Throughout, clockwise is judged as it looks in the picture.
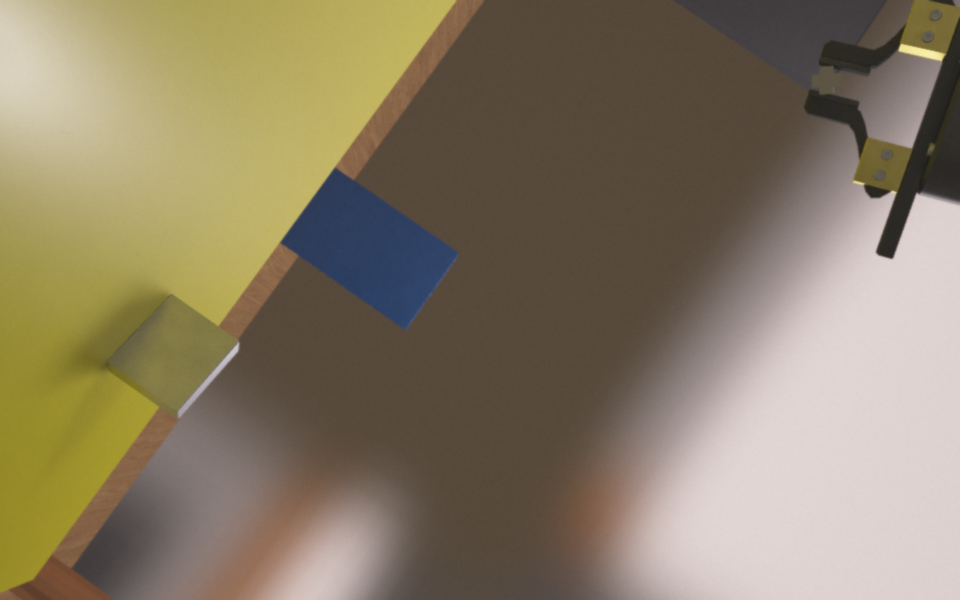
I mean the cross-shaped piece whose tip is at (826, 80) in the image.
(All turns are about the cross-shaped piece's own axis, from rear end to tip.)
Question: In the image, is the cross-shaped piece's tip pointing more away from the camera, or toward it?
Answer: toward
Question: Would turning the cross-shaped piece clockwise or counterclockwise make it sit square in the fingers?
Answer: clockwise
